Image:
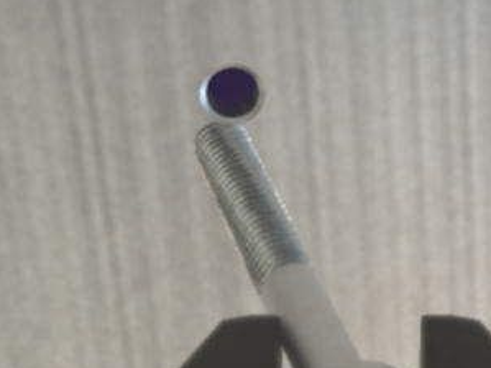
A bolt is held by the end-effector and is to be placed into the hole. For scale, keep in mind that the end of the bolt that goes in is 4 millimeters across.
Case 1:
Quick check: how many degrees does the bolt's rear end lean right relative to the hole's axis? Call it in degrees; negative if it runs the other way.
13

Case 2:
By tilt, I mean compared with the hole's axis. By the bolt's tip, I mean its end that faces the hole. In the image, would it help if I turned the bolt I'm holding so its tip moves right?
Yes

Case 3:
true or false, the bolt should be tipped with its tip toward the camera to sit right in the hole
false

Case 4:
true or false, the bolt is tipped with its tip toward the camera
true

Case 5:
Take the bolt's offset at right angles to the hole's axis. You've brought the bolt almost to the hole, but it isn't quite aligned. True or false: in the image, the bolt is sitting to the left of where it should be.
True

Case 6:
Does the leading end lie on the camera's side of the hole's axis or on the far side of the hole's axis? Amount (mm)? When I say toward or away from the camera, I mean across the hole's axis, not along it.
2 mm to the camera's side
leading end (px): (219, 141)
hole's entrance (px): (232, 94)
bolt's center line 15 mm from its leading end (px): (277, 263)
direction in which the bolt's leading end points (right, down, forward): [-0.31, -0.58, 0.76]
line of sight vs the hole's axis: 21°
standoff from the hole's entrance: 14 mm
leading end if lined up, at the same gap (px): (237, 164)
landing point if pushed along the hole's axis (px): (215, 74)
